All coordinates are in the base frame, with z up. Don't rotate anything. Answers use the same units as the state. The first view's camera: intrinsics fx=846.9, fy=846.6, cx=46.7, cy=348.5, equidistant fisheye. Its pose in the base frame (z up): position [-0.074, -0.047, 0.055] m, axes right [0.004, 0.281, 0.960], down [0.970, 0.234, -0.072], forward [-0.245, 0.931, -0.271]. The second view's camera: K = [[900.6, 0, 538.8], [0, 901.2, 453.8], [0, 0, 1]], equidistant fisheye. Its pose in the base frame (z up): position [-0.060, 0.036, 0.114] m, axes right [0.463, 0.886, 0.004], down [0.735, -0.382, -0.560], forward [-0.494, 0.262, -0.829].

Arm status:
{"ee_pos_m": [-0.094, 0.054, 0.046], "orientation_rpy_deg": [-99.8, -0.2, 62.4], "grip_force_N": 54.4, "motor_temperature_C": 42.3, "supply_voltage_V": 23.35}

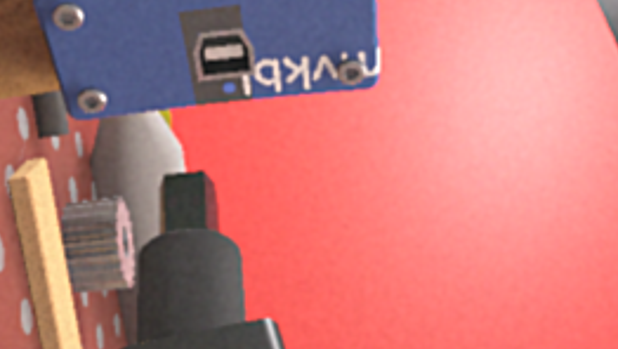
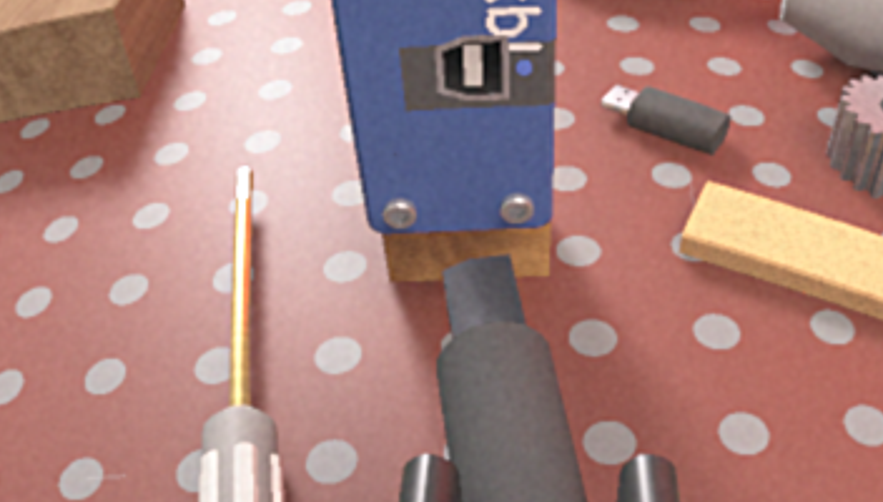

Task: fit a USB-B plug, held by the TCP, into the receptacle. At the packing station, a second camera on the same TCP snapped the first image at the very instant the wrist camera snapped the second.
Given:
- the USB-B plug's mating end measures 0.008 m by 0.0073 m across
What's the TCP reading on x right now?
-0.094 m
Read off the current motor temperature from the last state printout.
42.3 C
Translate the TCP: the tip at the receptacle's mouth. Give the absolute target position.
[-0.125, 0.068, 0.053]
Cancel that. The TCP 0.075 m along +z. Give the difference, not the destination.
[0.000, 0.000, 0.075]
